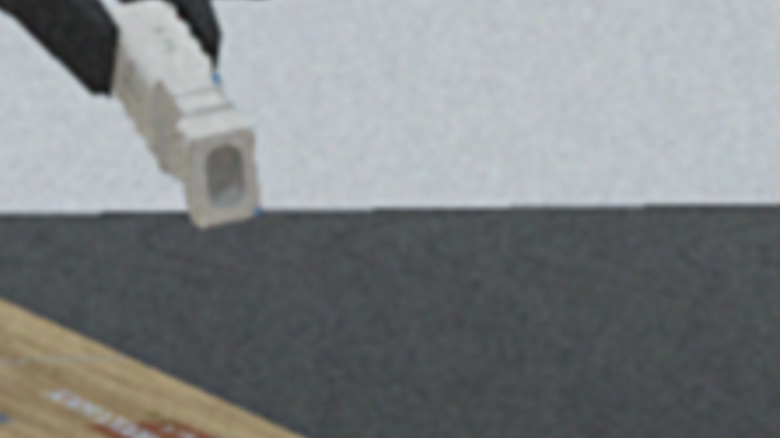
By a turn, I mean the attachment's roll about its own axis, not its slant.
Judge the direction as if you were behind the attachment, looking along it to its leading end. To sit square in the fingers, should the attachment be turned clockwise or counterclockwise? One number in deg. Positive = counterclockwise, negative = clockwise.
14.8
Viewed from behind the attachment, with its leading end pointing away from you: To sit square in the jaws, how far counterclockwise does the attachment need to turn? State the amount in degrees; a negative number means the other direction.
14.8
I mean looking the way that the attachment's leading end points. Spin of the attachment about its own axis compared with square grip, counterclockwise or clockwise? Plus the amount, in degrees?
clockwise, 14.8 deg
